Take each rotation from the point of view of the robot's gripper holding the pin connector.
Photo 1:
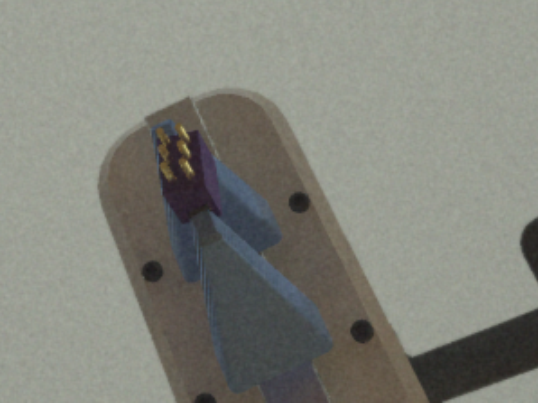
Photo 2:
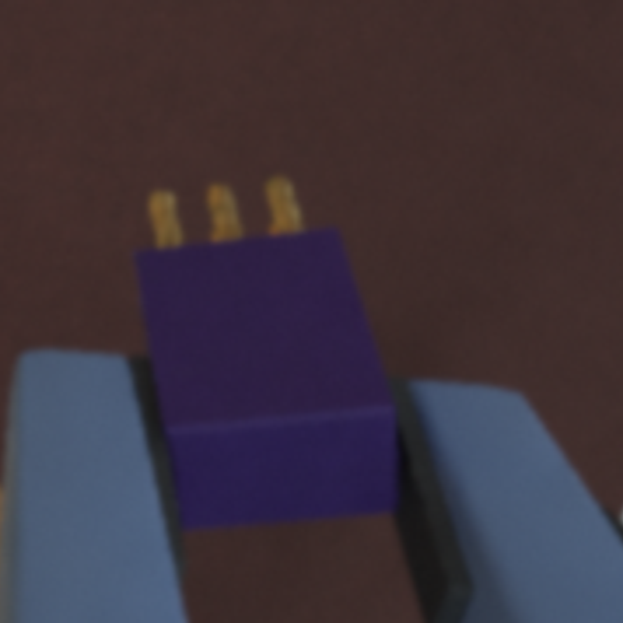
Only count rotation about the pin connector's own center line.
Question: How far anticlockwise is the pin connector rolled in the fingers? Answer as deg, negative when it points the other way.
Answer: 15

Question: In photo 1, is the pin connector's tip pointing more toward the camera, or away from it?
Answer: Toward

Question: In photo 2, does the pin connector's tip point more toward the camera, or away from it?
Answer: Away
